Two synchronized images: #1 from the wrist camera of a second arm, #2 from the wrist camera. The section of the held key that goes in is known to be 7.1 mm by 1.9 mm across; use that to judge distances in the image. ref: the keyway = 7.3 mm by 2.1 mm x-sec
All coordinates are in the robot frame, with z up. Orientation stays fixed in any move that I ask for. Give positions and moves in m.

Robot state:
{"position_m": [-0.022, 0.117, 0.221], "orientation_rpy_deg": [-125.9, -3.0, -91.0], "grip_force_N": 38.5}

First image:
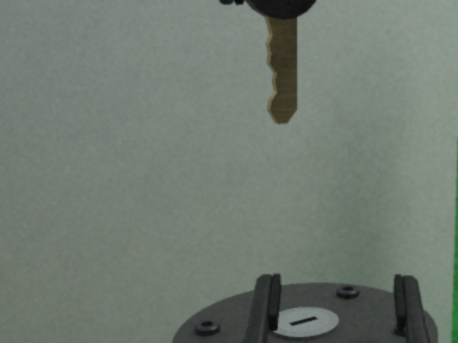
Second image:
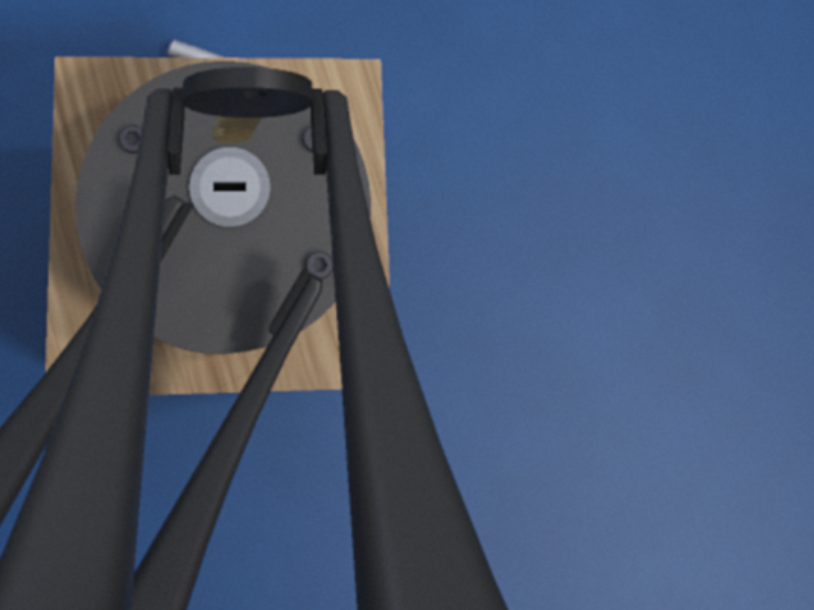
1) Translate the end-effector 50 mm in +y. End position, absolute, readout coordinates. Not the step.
[-0.022, 0.167, 0.221]
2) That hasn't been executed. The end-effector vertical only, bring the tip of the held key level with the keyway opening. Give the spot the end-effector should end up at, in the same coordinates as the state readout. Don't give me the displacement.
[-0.022, 0.117, 0.172]
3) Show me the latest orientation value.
[-125.9, -3.0, -91.0]
